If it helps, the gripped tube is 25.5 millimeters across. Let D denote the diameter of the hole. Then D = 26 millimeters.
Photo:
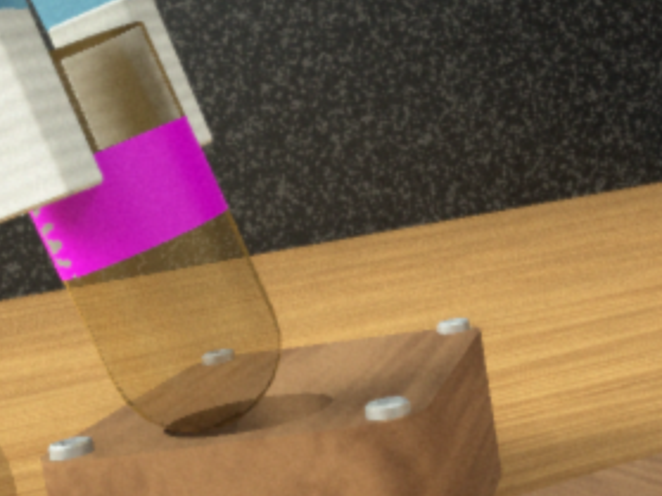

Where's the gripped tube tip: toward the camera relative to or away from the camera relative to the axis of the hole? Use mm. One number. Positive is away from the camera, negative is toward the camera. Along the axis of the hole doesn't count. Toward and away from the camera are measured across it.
-5.6
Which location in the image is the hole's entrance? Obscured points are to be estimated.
[249, 414]
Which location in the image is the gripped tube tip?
[229, 420]
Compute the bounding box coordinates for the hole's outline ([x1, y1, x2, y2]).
[163, 393, 332, 437]
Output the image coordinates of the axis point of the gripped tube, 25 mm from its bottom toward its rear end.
[158, 269]
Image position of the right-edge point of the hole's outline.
[332, 398]
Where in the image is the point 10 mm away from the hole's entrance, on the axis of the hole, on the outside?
[239, 351]
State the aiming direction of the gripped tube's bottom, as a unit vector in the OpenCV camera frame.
[0.38, 0.91, 0.17]
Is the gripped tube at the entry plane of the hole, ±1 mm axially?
Yes
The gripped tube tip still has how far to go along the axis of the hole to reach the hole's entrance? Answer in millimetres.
0.8 mm
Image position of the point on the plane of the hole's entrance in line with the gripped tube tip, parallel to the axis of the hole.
[230, 425]
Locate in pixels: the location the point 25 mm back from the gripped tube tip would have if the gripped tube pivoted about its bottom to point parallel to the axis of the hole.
[202, 256]
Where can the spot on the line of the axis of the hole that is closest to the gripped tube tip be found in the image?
[248, 409]
